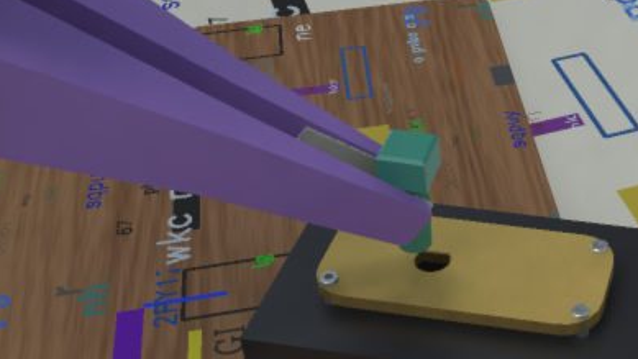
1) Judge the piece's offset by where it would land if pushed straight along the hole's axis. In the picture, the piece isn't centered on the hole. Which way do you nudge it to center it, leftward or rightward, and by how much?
Rightward, 4.4 mm
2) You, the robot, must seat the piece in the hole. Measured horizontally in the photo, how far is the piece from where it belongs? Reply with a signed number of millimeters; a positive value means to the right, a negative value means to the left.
-4.4 mm
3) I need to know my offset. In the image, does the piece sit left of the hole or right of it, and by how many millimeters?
Left of it, 4.4 mm
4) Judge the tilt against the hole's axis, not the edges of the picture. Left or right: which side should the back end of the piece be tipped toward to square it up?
Left
